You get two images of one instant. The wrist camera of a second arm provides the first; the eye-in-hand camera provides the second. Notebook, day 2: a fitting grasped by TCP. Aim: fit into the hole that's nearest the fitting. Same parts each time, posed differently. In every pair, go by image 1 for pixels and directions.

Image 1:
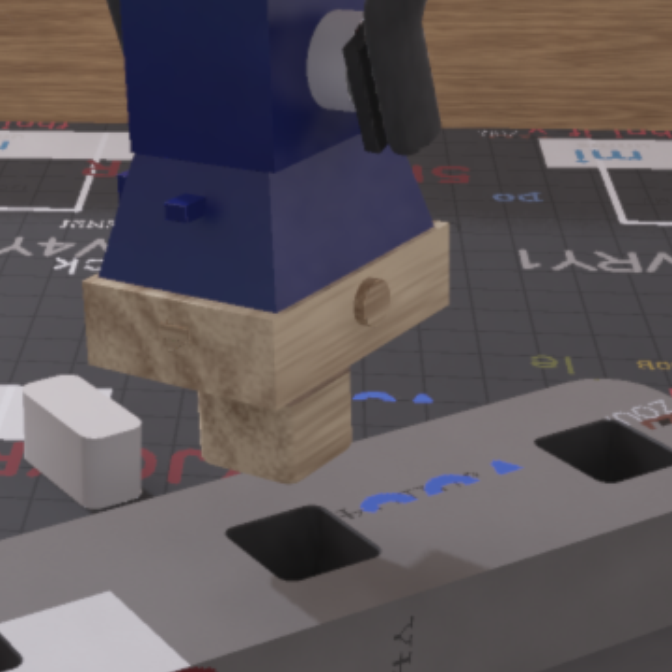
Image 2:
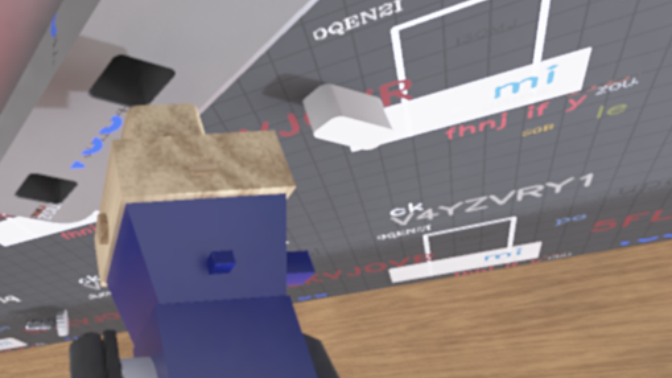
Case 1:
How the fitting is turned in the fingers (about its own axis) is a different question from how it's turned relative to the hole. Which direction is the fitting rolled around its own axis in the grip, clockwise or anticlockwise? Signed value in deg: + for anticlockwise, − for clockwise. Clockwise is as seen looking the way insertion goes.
0

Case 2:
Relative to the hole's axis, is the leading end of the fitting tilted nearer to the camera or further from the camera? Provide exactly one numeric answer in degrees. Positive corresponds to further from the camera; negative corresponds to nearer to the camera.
-2

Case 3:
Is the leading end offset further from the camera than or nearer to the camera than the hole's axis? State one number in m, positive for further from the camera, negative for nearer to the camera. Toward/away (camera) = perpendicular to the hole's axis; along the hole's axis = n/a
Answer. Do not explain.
0.0030

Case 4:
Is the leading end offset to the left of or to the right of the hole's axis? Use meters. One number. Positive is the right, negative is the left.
-0.0039

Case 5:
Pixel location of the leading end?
[276, 453]

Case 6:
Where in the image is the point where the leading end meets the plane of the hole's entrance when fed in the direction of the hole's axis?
[275, 530]

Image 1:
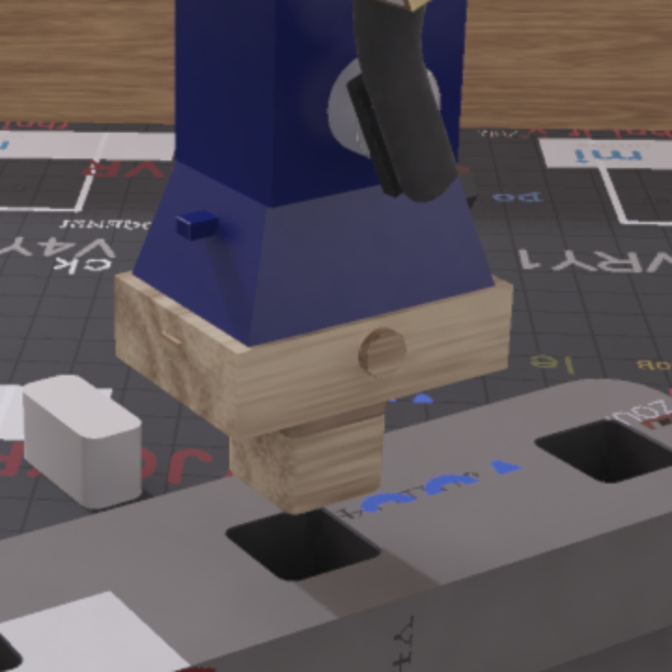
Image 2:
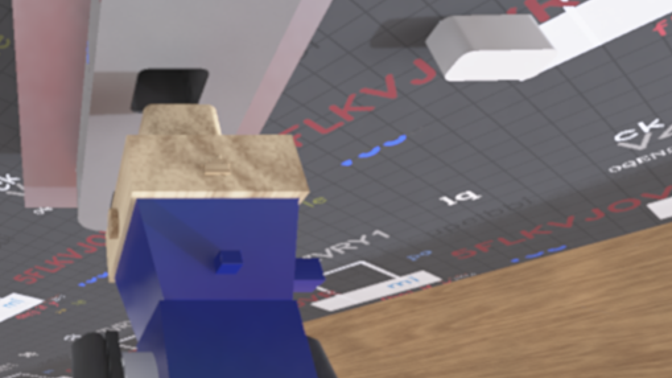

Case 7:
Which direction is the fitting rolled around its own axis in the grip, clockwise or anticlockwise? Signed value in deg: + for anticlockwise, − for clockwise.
0

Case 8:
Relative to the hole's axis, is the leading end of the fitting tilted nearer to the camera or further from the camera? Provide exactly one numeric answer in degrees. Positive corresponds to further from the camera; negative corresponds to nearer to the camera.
0

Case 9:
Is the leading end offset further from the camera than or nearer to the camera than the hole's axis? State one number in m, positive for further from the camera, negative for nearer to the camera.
0.0000

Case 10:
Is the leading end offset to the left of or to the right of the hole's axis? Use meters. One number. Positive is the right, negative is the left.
0.0000

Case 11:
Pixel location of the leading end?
[304, 479]

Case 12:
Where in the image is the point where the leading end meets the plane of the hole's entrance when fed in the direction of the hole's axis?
[302, 541]

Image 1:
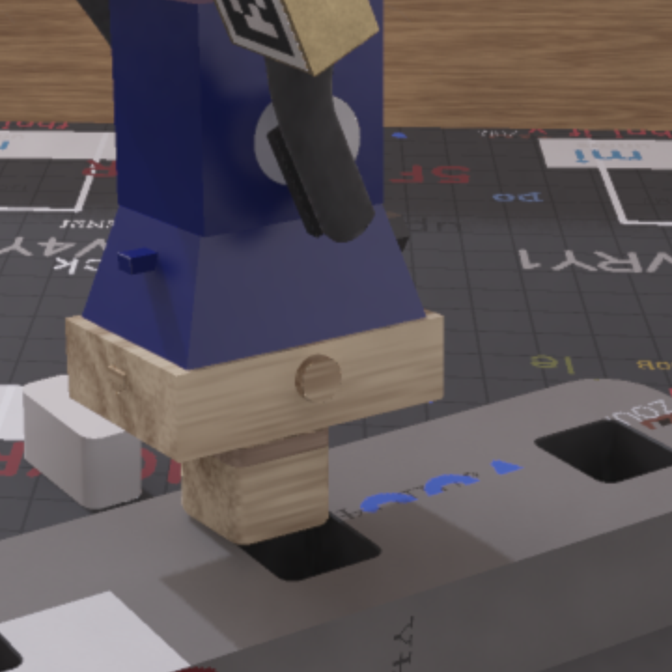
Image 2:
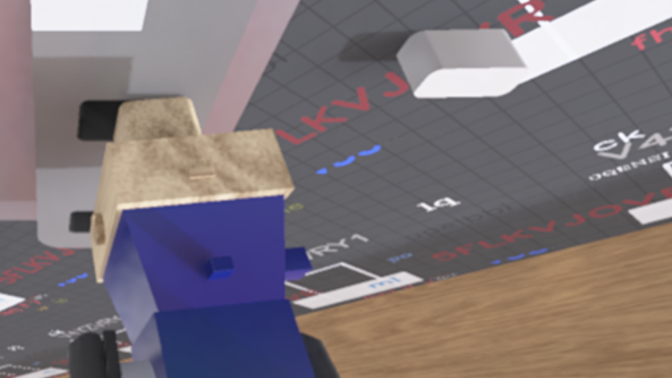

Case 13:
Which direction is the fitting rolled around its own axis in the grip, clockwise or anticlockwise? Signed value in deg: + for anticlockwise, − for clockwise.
0

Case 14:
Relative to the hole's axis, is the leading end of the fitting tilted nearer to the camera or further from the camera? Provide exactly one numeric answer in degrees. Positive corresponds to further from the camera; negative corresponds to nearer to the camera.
-6

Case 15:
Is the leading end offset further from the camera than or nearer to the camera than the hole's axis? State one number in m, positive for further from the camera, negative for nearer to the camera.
0.0050

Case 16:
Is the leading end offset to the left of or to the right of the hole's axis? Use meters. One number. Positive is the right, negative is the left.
-0.0069

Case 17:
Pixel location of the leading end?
[254, 516]

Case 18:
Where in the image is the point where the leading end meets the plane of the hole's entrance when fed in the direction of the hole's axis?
[254, 522]

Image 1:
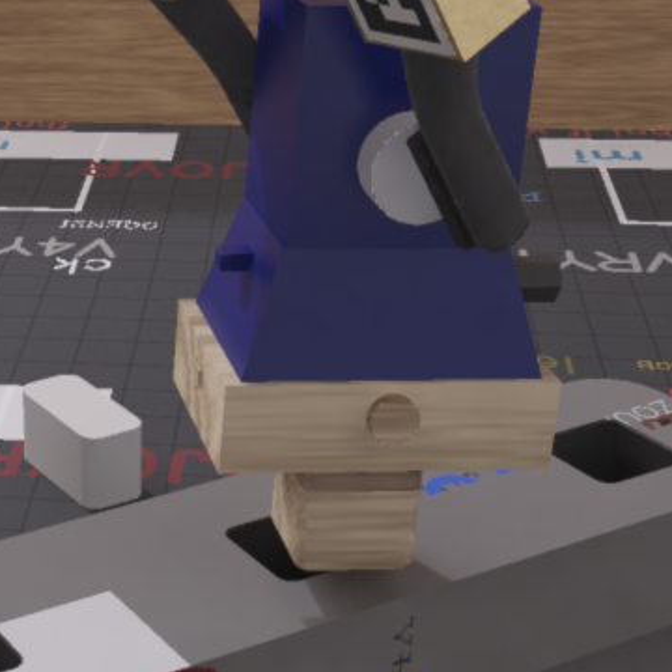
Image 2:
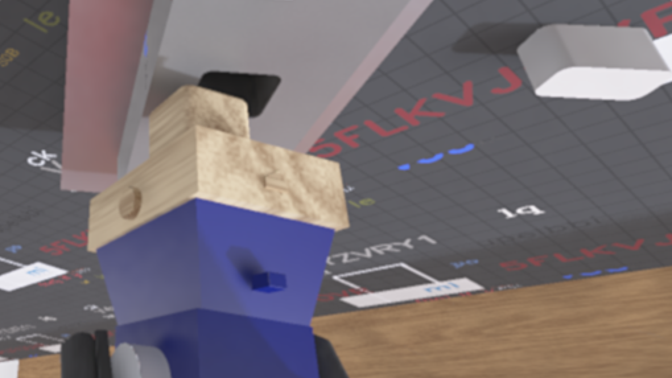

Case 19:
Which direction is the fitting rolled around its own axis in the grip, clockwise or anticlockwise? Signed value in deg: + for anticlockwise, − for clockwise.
-20

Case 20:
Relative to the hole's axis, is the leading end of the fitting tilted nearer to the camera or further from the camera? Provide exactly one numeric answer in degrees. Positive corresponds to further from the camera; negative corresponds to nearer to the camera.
-3

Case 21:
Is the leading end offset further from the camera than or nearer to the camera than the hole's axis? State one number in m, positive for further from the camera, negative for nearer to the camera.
-0.0066

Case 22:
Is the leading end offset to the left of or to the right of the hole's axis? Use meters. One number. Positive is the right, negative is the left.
0.0051

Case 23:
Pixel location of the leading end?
[339, 542]

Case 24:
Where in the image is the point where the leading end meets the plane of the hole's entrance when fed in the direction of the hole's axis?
[338, 567]

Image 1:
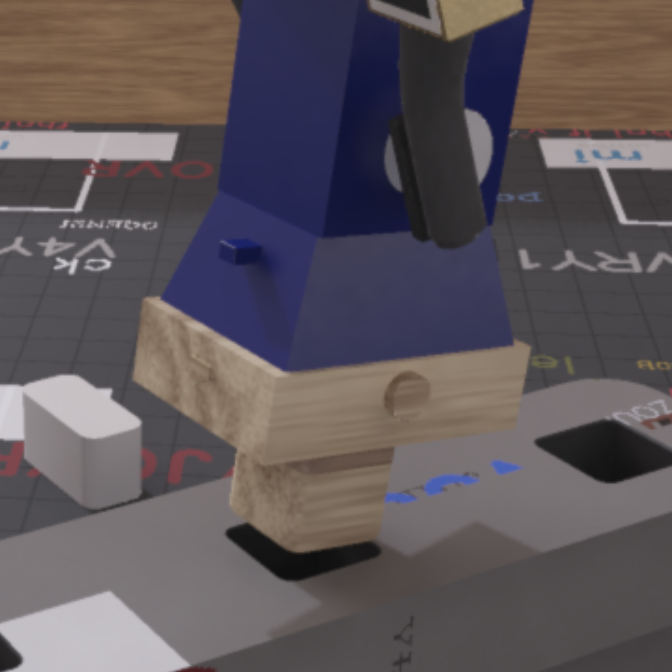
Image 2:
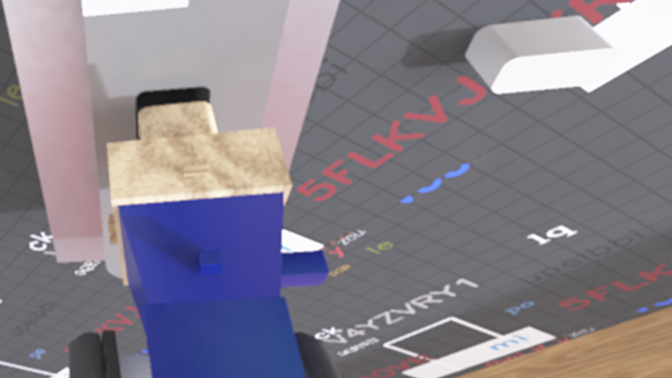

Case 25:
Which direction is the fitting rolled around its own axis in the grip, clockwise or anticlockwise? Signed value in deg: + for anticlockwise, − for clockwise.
10

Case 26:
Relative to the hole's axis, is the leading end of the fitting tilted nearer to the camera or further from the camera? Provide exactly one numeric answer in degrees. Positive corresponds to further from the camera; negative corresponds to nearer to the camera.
-5

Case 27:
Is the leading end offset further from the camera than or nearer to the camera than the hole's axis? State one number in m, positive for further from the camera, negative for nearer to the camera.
0.0000

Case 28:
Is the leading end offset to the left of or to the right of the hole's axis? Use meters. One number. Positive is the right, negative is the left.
0.0000

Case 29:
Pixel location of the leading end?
[303, 523]

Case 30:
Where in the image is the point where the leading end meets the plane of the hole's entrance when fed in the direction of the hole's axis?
[302, 541]

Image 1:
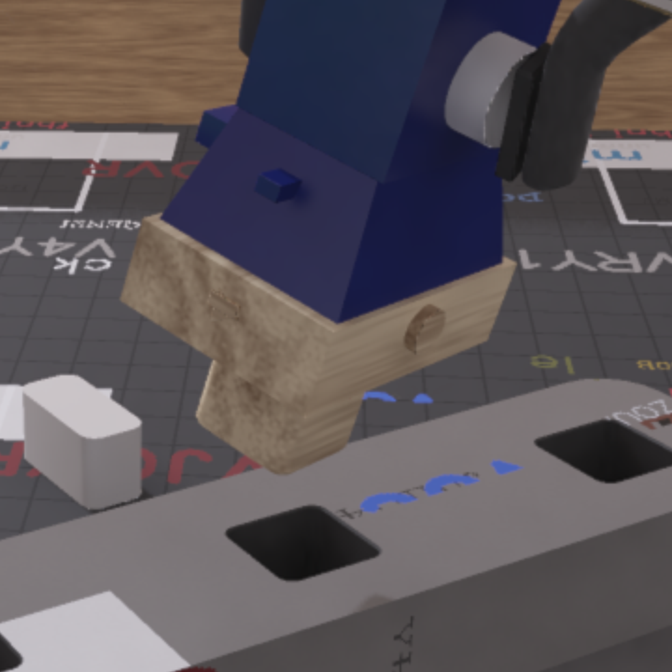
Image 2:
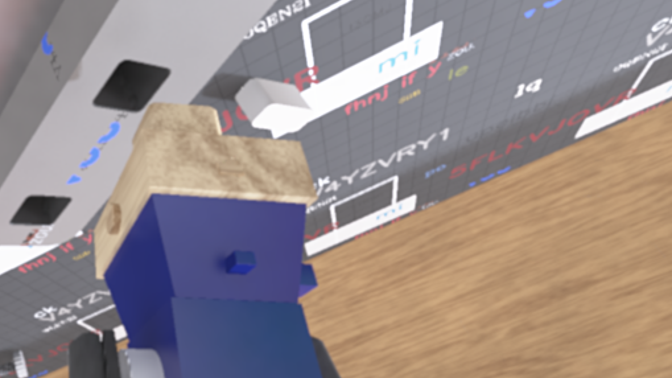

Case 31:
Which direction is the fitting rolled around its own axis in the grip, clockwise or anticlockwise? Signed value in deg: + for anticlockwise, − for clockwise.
-8

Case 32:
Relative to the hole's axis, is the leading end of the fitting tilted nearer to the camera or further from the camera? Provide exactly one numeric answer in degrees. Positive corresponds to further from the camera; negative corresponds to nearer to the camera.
3

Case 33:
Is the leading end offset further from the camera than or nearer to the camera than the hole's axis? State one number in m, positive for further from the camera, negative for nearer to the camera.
-0.0033

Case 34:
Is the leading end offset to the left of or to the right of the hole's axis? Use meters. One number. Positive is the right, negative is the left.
-0.0049

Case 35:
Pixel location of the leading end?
[269, 434]

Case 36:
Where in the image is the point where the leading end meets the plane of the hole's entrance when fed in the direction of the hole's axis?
[267, 552]
